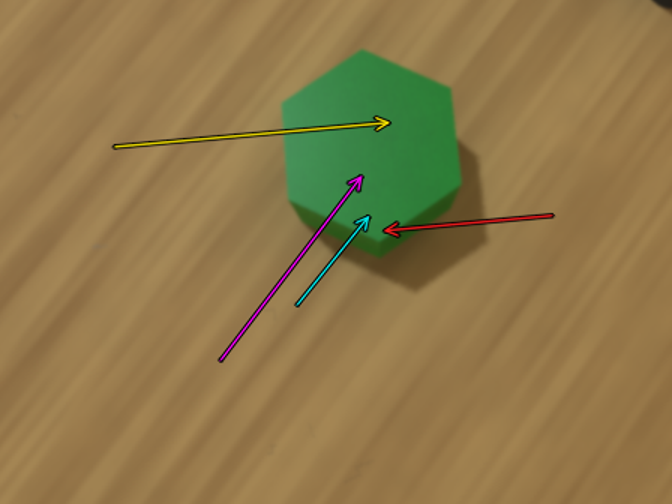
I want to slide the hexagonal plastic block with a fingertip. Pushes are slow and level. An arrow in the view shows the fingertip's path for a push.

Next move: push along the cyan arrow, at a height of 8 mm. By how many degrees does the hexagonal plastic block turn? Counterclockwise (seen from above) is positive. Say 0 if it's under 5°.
15

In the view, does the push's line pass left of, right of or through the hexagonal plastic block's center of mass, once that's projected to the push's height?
Right of it

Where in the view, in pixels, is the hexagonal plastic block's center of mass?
[371, 159]

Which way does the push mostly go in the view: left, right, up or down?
up

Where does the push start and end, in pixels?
From [297, 304] to [368, 217]
